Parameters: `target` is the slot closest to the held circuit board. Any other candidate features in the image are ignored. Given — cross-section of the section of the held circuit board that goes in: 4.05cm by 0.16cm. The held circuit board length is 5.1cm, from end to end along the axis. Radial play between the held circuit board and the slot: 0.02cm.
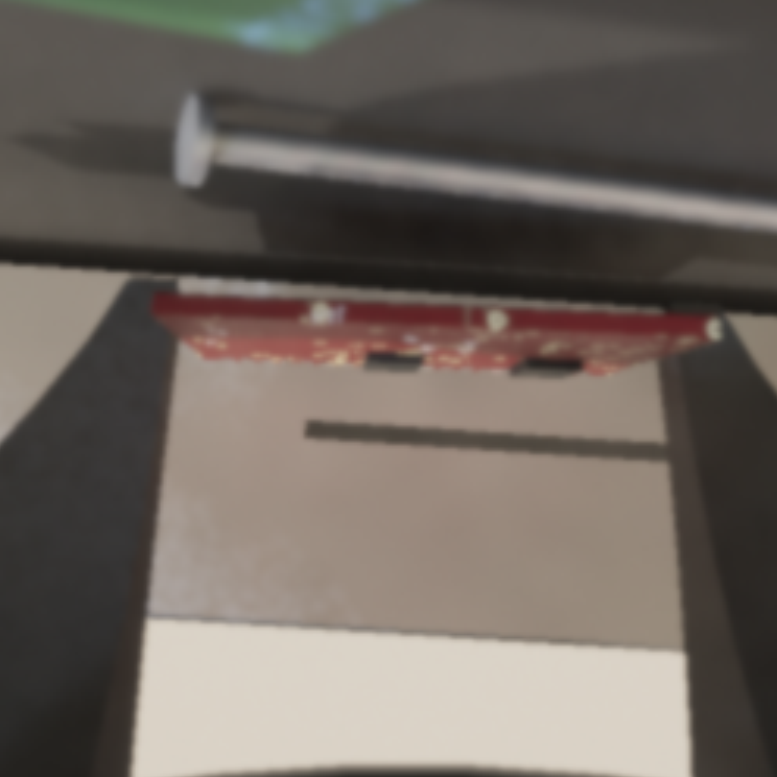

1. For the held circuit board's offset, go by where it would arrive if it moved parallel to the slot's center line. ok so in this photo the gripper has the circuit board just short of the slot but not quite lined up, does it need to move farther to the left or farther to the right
farther to the right

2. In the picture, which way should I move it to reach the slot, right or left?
right

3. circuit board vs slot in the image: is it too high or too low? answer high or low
high

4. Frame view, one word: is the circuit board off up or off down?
up

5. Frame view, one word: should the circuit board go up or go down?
down
